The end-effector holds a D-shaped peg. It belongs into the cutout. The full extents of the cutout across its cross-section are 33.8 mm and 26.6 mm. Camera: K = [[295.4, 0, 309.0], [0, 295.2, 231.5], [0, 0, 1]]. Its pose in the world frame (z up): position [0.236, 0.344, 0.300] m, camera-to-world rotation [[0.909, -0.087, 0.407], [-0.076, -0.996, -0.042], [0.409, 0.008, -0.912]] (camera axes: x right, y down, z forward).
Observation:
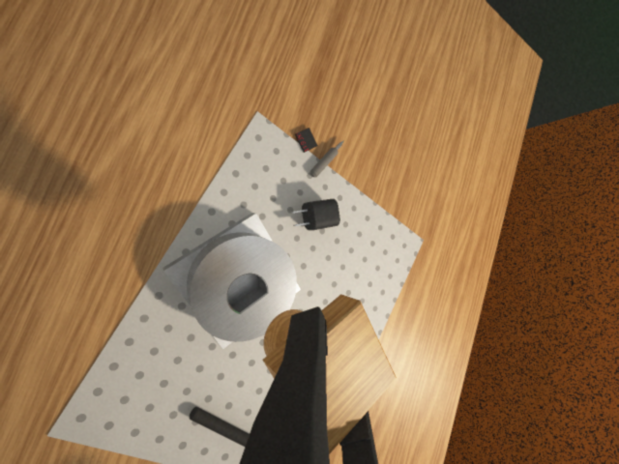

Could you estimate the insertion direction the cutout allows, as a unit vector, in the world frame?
[-0.06, 0.11, -0.99]

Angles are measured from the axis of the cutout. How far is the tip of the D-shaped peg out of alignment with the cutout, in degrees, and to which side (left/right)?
3 degrees, left

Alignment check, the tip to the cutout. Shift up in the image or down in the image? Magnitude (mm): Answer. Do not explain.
0 mm

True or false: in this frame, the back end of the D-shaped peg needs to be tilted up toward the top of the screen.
False

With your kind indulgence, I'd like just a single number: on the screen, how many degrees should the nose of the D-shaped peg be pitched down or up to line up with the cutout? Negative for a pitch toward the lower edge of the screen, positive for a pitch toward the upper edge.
+5°

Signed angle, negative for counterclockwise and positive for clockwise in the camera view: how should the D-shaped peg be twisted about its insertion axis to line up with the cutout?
-3°

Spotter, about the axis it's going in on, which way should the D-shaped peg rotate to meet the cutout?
Counterclockwise

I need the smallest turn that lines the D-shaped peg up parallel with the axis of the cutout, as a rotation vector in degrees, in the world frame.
[5, -3, -1]

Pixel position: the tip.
(290, 338)

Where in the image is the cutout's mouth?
(248, 294)

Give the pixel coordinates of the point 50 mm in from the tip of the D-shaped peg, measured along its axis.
(342, 375)

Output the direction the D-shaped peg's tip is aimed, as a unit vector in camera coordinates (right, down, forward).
[-0.51, -0.01, 0.86]

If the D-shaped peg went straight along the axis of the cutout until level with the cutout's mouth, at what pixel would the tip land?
(248, 294)
